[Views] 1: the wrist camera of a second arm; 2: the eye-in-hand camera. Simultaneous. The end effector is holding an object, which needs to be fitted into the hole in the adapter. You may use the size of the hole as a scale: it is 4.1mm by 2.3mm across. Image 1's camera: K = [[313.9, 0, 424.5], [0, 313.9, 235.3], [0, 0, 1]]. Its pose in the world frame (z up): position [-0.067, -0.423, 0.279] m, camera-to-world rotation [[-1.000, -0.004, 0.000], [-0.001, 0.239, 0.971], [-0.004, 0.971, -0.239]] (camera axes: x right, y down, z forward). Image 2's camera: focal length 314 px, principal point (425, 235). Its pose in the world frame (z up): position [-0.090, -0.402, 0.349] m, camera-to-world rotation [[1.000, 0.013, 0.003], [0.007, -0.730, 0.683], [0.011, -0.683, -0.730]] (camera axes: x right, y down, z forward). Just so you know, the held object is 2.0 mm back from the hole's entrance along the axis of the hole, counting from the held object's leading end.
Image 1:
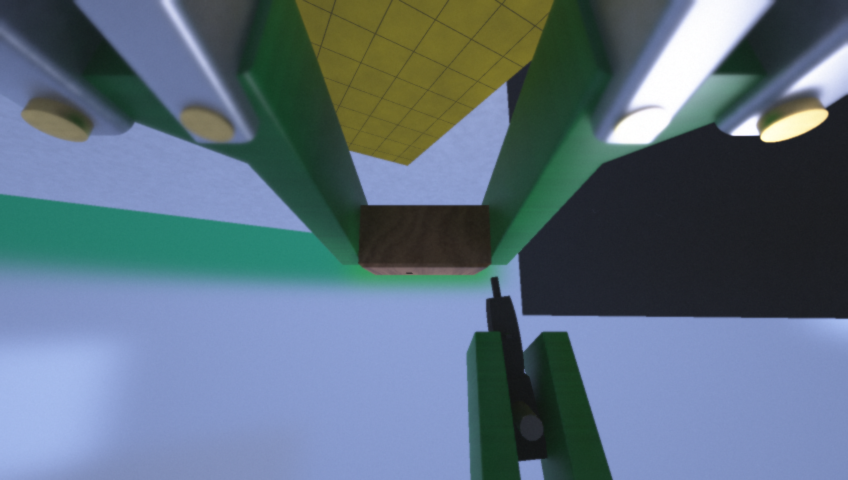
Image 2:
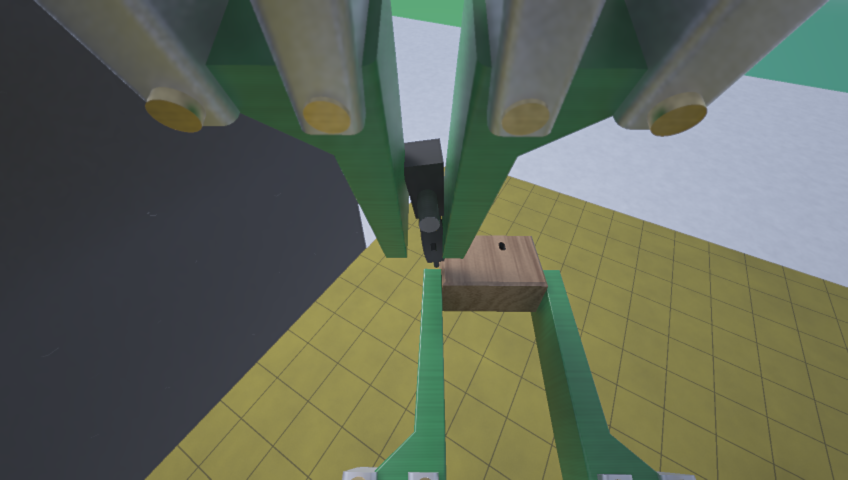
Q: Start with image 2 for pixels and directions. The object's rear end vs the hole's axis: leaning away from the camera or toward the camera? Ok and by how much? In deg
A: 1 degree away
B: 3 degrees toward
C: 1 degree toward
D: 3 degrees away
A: B
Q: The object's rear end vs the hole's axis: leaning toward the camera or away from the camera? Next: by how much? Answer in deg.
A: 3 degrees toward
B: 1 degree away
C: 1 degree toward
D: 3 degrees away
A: A
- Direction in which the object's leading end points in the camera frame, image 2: [0.11, 0.68, 0.72]
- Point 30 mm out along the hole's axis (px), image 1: (408, 382)
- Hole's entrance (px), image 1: (409, 273)
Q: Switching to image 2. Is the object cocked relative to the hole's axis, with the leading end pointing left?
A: No
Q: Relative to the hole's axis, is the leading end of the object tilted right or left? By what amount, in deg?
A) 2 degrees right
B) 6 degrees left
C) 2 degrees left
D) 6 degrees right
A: D
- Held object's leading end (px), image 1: (494, 277)
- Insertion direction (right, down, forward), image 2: [-0.01, 0.71, 0.71]
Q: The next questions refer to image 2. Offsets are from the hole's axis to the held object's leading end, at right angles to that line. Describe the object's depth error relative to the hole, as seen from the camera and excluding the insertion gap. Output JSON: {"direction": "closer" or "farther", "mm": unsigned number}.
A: {"direction": "closer", "mm": 14.4}
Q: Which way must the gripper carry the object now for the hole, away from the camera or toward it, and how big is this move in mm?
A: Away from the camera, 14.4 mm.
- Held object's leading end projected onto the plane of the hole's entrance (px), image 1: (493, 269)
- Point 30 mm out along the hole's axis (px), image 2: (521, 172)
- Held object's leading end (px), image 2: (436, 263)
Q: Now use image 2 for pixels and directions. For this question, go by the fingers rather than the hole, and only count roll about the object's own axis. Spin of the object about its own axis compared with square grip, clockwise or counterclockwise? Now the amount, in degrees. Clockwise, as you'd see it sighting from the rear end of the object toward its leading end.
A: Hard to tell from this view: probably between 12 degrees clockwise and 20 degrees counterclockwise. A closer look or another angle would help.
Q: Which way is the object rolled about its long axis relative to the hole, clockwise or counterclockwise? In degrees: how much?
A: Hard to tell from this view: somewhere between 5 degrees clockwise and 27 degrees counterclockwise. I'd look again from closer, or from another side.
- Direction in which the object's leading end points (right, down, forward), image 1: [-0.12, -0.96, 0.24]
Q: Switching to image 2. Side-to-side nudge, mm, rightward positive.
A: 20.3 mm
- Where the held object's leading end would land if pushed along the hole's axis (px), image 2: (436, 267)
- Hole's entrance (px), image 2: (502, 246)
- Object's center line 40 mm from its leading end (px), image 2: (421, 154)
